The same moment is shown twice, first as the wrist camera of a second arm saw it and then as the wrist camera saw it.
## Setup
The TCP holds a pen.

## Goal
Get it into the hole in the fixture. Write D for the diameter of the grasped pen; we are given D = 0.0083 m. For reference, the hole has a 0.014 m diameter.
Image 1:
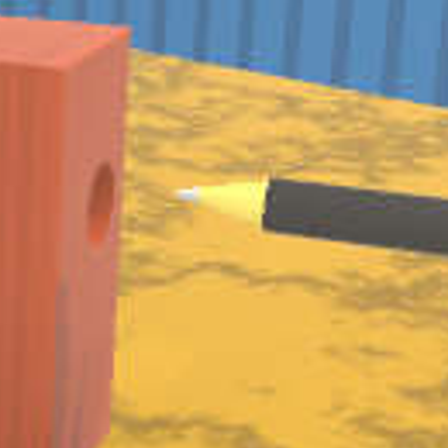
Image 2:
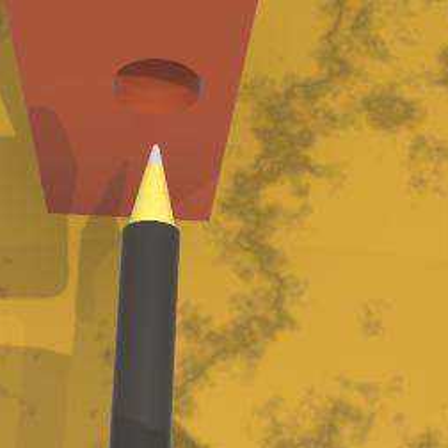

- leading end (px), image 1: (178, 193)
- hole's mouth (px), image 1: (101, 205)
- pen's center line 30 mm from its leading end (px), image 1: (382, 219)
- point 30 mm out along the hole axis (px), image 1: (296, 231)
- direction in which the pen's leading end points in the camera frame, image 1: [-0.91, -0.12, 0.41]
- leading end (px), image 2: (155, 146)
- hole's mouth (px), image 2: (156, 88)
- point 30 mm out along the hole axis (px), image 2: (146, 272)
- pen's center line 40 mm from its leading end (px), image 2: (141, 414)
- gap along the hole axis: 11.9 mm
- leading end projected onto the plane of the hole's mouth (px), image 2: (159, 74)
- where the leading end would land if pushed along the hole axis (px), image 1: (102, 183)
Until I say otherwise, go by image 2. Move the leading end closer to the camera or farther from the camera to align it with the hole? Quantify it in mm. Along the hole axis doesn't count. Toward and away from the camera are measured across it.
farther, 3.5 mm
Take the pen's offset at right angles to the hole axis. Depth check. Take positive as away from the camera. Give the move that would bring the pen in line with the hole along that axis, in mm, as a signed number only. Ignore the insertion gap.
+3.5
